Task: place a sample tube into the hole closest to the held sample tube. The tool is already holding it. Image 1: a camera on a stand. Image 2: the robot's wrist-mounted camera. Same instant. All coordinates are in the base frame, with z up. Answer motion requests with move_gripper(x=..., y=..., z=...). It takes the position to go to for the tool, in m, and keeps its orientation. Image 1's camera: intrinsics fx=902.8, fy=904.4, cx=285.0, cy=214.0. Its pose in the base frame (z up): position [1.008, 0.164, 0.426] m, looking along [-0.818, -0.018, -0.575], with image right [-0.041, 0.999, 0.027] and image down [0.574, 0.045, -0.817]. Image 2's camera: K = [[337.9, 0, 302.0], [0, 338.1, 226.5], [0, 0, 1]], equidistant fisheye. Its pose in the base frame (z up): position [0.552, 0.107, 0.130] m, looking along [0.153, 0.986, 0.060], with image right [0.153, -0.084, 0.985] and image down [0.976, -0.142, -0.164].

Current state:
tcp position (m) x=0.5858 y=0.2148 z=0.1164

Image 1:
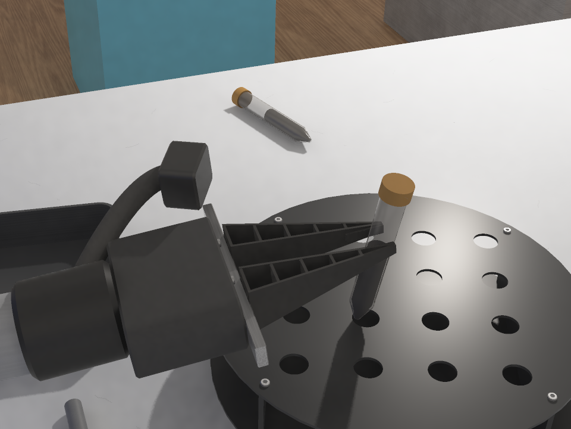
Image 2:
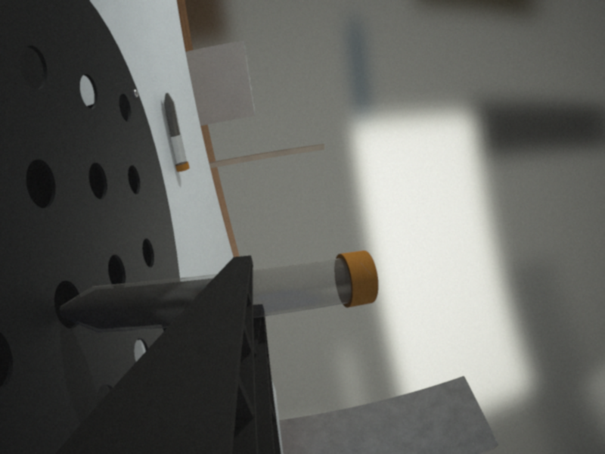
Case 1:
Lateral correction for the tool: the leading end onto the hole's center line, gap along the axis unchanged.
move_gripper(x=0.5852, y=0.2204, z=0.1164)
